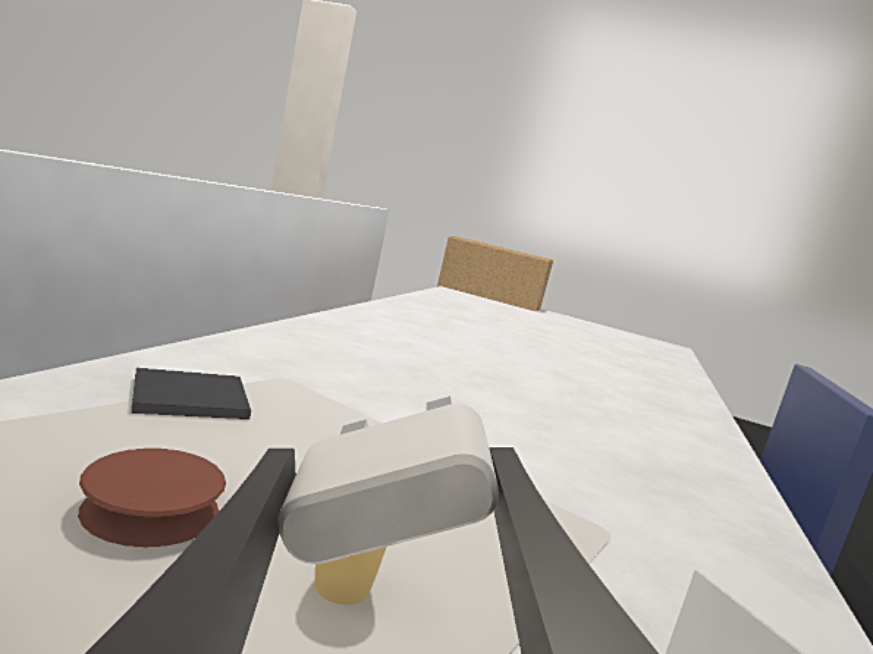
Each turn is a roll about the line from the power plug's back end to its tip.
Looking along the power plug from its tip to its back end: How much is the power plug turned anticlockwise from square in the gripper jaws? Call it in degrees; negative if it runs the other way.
-17
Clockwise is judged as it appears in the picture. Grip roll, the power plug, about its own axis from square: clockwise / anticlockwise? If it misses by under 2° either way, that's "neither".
Anticlockwise
